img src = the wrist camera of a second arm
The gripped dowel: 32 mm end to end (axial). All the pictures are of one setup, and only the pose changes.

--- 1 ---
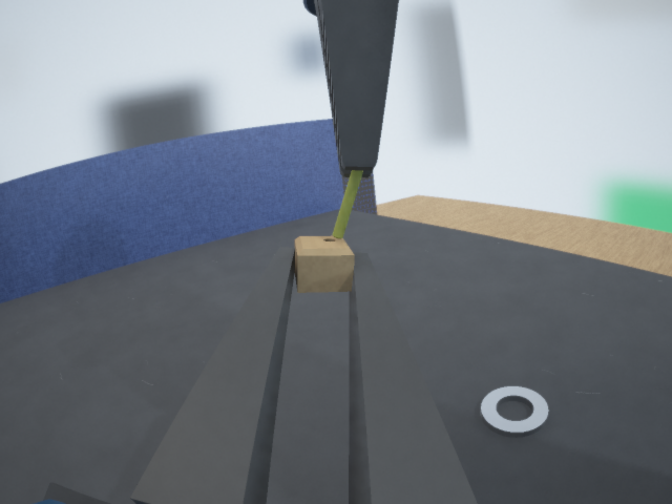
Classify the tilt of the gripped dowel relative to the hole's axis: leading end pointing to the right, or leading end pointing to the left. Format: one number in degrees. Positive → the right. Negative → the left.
-14
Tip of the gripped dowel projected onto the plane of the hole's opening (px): (337, 240)

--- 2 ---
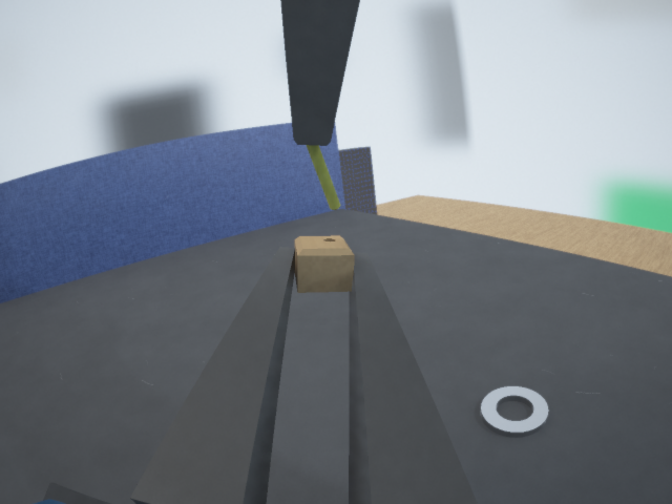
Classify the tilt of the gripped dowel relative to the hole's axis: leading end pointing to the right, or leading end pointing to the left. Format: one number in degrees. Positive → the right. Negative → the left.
21
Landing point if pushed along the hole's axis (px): (334, 239)

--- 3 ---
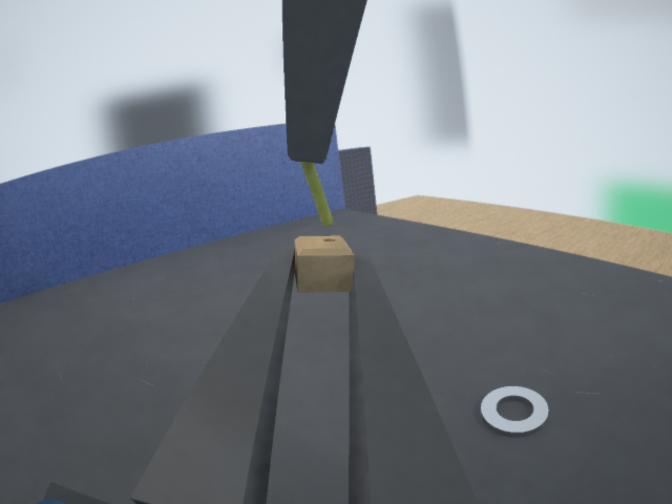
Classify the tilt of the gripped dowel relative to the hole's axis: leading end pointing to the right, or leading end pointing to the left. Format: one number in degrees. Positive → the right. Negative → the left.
18
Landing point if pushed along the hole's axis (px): (327, 240)

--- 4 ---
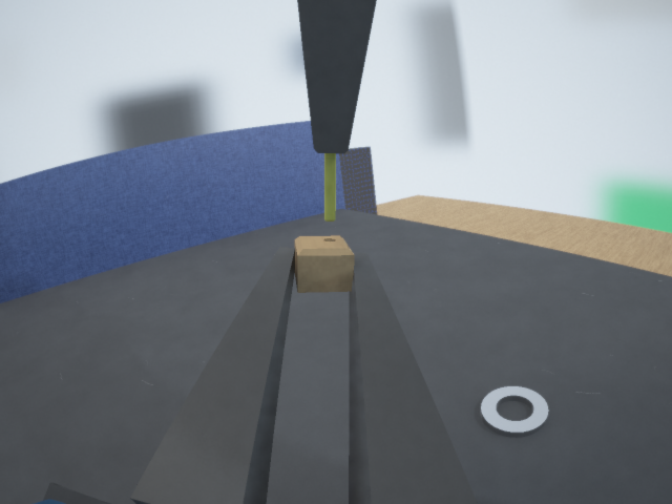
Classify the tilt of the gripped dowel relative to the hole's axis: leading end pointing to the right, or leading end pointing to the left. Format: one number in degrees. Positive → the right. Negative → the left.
2
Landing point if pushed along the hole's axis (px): (329, 240)

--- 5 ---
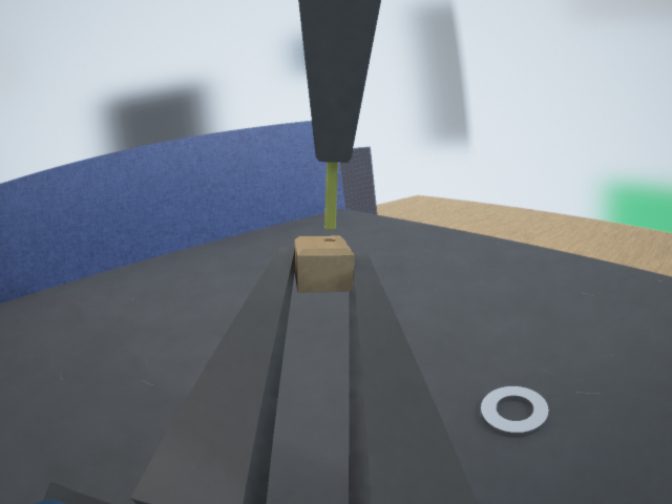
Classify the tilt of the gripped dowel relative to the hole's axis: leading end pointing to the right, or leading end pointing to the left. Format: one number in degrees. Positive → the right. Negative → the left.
0
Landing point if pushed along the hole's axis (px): (329, 240)

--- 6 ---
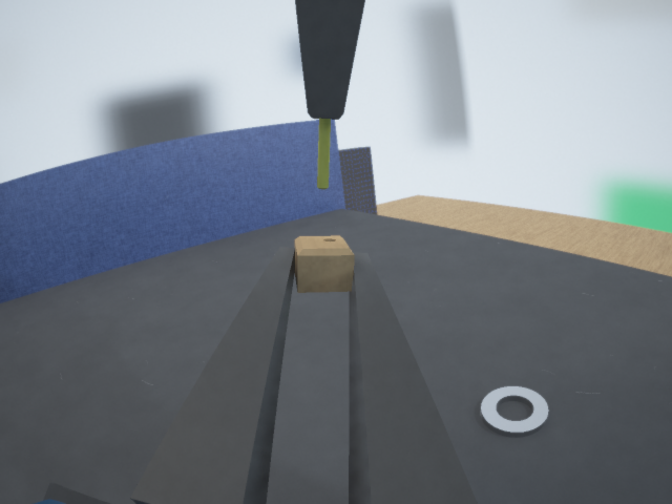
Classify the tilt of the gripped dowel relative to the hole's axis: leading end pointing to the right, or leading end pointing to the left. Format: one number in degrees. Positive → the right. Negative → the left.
0
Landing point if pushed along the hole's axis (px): (321, 240)

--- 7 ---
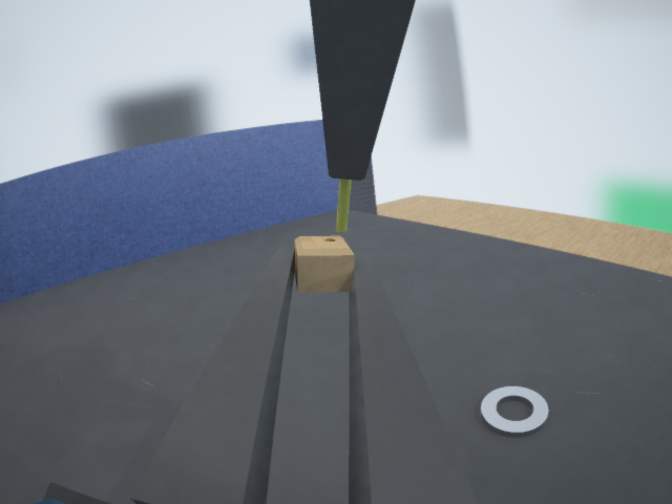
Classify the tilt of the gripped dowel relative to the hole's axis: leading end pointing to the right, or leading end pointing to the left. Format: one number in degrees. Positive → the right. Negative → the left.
-2
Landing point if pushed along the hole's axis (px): (341, 237)
